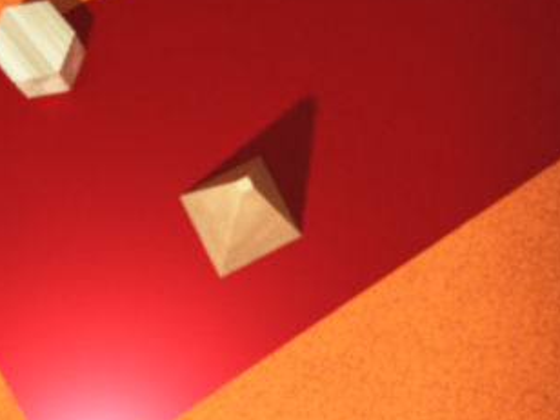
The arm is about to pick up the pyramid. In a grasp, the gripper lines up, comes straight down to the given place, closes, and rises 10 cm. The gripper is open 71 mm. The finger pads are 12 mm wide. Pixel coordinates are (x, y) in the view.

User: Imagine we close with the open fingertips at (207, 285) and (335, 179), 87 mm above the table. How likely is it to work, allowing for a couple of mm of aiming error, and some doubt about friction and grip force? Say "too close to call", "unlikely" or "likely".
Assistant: unlikely
